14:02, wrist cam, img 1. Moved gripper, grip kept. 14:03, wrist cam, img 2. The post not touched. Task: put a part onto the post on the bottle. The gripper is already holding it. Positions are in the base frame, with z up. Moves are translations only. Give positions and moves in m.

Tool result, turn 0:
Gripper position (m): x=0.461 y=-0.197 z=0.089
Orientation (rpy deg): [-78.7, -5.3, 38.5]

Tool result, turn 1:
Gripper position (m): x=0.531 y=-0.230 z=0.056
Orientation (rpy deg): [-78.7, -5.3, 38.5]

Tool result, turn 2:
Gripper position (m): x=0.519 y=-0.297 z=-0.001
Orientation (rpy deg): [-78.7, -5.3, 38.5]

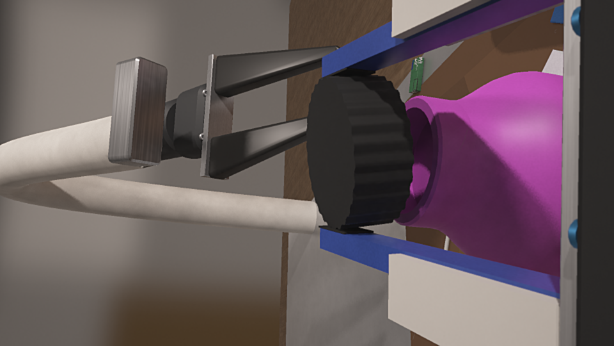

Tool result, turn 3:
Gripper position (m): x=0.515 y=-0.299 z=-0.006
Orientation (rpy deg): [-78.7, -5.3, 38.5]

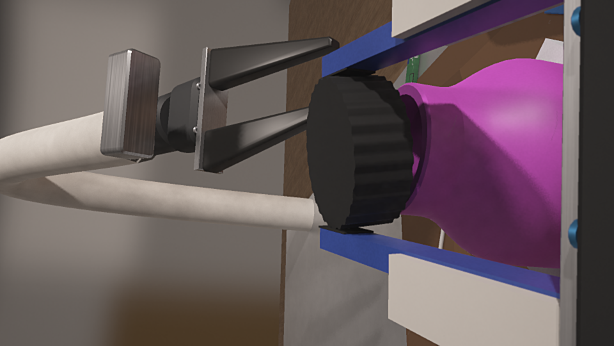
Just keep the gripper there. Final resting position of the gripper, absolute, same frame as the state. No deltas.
x=0.515 y=-0.299 z=-0.006
